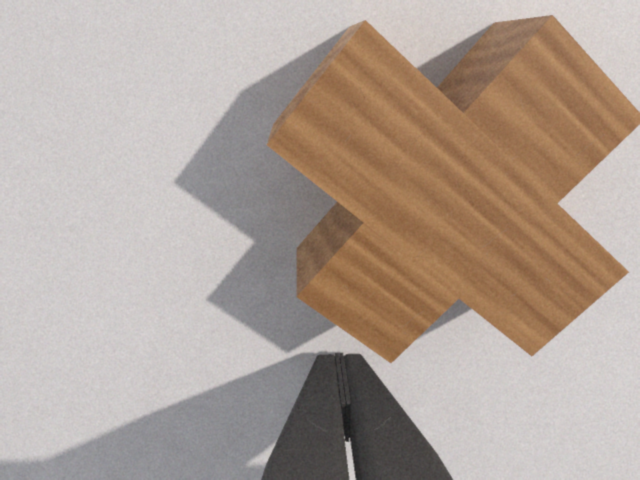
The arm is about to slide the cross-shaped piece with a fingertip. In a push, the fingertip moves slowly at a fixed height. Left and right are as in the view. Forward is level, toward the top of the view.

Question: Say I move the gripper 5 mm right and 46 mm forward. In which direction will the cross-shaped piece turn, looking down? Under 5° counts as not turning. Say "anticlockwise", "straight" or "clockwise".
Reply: clockwise

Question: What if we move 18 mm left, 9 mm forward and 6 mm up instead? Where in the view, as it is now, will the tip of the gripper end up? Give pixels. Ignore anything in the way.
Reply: (272, 357)

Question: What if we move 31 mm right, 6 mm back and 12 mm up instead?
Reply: (459, 412)
